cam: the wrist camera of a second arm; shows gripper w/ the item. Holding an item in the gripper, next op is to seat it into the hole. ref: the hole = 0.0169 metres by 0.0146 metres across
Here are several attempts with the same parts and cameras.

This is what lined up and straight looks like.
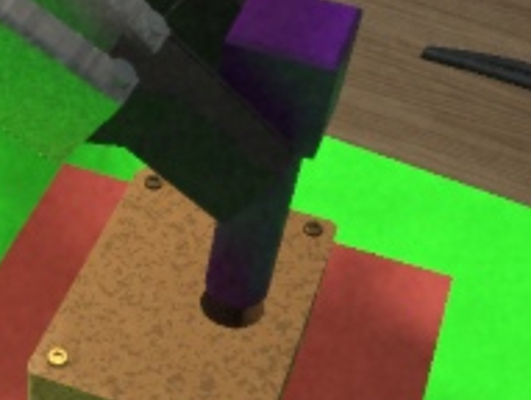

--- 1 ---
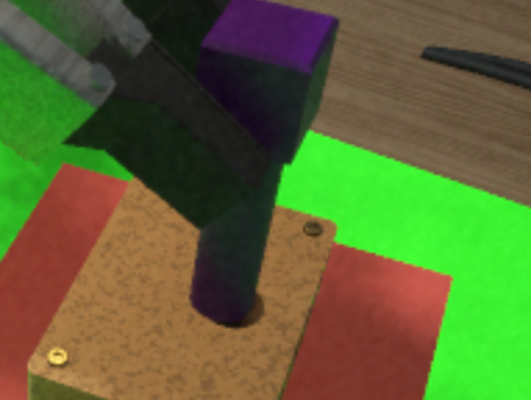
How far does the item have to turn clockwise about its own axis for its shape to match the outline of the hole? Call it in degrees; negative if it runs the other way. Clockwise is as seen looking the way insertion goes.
-2
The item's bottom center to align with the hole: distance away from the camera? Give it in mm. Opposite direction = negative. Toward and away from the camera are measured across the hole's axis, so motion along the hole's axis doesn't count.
3.1
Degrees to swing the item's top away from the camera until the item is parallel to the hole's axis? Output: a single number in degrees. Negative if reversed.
-4

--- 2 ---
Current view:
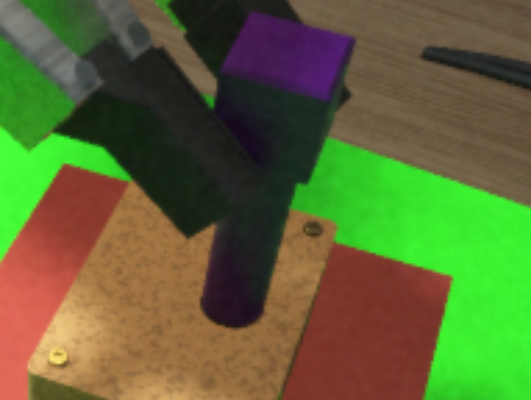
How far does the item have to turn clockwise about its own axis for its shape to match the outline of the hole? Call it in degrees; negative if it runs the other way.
0
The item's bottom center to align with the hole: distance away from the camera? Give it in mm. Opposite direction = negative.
0.0
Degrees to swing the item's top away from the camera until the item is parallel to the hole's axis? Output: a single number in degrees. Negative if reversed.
0

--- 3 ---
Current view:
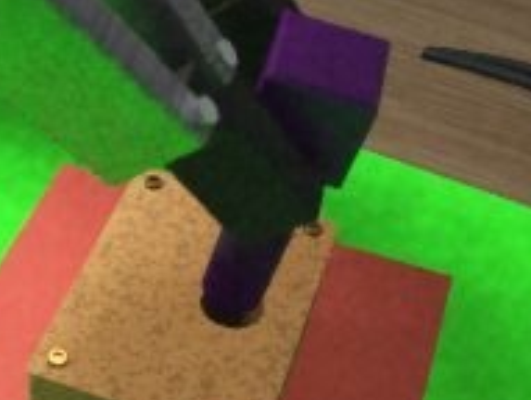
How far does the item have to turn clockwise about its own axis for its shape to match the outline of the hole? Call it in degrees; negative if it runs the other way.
6
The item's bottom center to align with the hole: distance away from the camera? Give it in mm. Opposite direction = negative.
-1.9
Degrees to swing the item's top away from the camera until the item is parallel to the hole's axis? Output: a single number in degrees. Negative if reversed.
4

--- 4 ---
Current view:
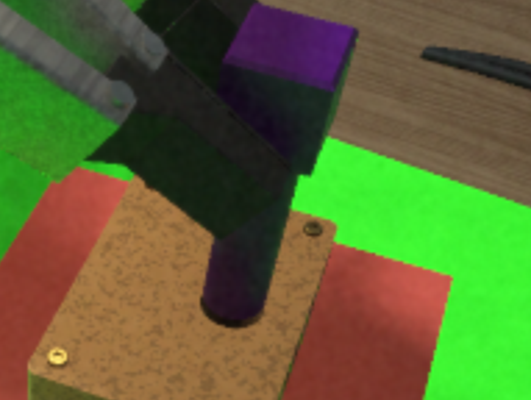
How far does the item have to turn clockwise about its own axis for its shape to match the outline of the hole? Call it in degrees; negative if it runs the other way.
0
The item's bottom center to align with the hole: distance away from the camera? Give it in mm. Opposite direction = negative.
-0.1
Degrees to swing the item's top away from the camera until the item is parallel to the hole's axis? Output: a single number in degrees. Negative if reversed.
0

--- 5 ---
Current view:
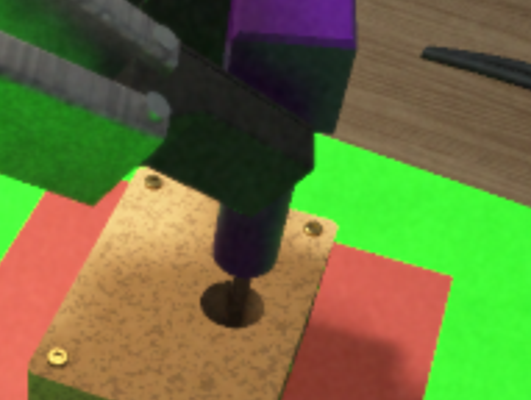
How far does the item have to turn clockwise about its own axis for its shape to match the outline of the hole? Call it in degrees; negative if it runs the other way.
15
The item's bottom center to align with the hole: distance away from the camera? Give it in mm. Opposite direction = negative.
-2.4
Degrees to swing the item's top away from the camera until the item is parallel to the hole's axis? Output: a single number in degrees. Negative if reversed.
7

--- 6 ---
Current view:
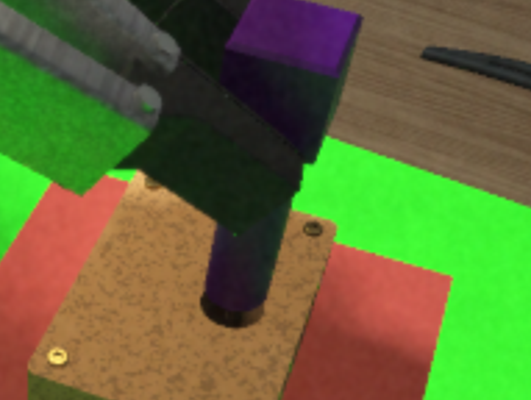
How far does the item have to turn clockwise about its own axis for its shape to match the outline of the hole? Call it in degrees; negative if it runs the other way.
0
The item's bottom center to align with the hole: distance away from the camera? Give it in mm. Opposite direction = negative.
0.1
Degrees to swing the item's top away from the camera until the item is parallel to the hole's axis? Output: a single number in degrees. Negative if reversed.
0

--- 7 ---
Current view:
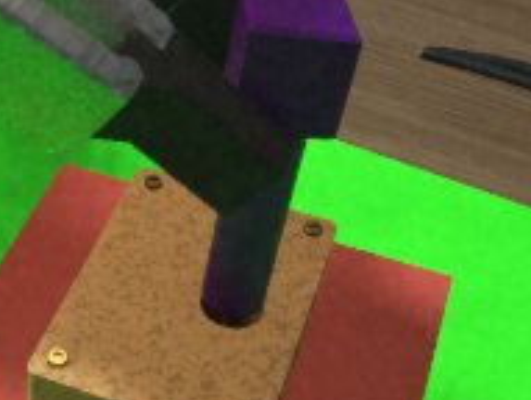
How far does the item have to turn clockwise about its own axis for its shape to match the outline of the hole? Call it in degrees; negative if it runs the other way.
19
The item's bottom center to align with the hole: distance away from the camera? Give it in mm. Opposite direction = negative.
1.9
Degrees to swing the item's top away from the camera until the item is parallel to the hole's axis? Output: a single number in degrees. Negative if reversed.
-10
